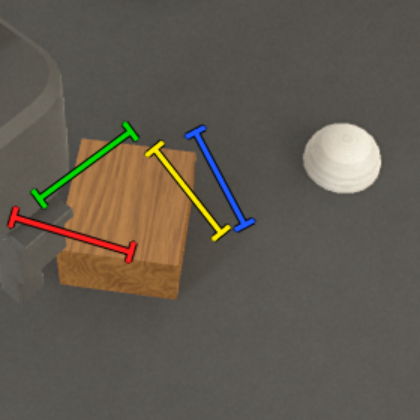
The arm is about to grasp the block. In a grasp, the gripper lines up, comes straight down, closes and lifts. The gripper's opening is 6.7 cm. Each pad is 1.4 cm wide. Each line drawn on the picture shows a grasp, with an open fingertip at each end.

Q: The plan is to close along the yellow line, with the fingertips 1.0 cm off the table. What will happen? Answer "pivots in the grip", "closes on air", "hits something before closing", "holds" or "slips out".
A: slips out
